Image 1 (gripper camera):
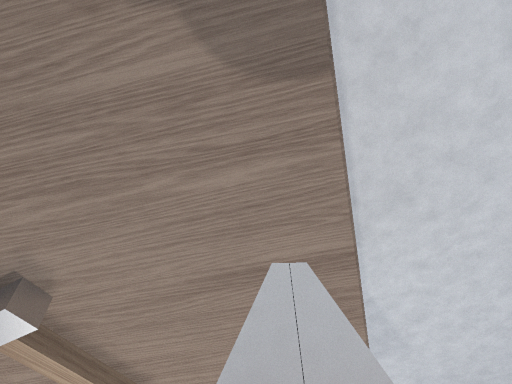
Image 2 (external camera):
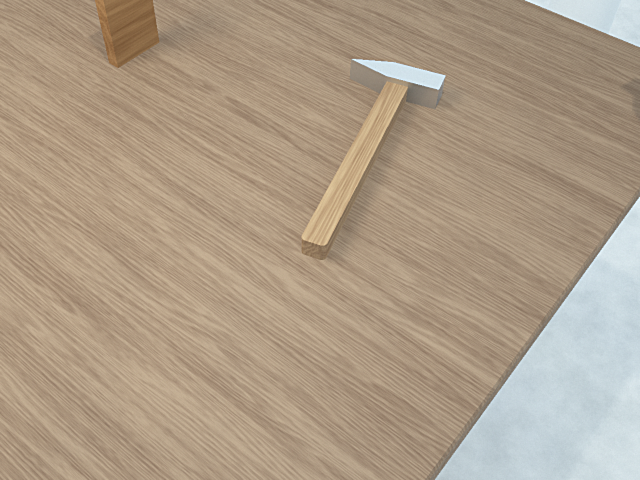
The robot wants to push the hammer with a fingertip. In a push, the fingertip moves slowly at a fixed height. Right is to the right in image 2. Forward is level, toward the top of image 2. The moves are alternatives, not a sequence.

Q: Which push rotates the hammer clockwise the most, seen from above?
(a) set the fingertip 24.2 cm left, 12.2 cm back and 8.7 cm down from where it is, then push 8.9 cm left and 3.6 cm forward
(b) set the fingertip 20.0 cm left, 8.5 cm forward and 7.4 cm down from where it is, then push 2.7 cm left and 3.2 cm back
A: (a)

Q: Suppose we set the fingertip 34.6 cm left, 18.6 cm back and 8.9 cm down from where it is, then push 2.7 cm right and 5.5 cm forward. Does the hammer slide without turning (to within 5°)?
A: Yes

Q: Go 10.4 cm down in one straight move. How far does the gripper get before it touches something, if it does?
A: About 9.5 cm

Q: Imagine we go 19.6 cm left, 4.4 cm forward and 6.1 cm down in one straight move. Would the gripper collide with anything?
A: No.

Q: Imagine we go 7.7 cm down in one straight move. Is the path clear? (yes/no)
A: yes
